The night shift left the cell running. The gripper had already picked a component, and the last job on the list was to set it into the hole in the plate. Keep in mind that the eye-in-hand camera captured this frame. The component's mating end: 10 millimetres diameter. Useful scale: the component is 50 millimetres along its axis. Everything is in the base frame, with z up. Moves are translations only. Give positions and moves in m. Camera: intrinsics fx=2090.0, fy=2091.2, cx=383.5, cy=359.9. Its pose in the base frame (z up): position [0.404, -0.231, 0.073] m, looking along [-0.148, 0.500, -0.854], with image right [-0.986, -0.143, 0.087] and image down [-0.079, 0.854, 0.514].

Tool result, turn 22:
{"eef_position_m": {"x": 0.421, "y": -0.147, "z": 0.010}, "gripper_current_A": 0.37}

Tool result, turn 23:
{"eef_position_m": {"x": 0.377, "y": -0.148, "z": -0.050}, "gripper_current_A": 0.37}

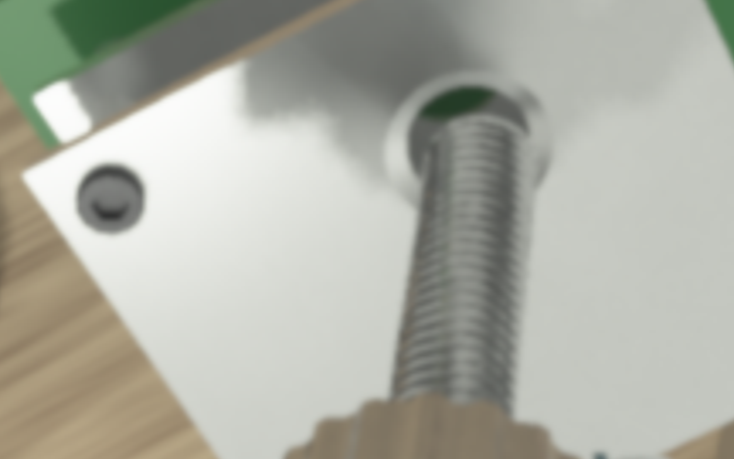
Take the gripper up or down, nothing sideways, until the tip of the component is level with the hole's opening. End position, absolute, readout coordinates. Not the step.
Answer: {"x": 0.377, "y": -0.148, "z": -0.055}

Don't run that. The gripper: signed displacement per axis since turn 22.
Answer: {"x": -0.044, "y": -0.001, "z": -0.060}

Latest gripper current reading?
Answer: 0.37 A
